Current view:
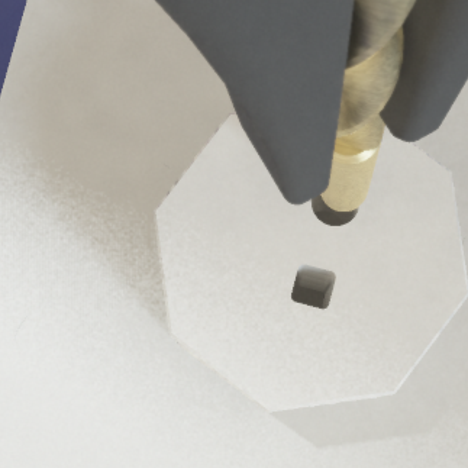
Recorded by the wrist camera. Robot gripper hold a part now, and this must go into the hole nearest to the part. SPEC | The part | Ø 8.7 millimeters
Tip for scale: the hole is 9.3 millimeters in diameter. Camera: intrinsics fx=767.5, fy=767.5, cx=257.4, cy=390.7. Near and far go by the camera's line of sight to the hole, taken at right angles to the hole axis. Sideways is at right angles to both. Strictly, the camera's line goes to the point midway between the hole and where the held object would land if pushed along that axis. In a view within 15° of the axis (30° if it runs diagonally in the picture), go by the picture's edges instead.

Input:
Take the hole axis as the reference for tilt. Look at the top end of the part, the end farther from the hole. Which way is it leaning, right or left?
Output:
Left
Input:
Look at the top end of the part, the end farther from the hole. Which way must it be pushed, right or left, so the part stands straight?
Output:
Right
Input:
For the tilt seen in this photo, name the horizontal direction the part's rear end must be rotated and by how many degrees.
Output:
Right, 3.1°
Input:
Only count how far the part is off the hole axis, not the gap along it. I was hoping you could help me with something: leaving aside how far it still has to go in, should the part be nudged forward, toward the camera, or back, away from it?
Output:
forward
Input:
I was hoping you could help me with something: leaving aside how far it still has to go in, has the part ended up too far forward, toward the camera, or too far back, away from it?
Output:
back
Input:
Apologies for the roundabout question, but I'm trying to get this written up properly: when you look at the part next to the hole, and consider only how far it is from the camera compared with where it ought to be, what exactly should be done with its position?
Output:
Move it closer to the camera
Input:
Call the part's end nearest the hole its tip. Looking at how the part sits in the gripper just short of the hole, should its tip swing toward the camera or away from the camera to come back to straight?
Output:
Its tip should swing 8.2° toward the camera.
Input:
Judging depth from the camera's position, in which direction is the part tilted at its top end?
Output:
Toward the camera's position
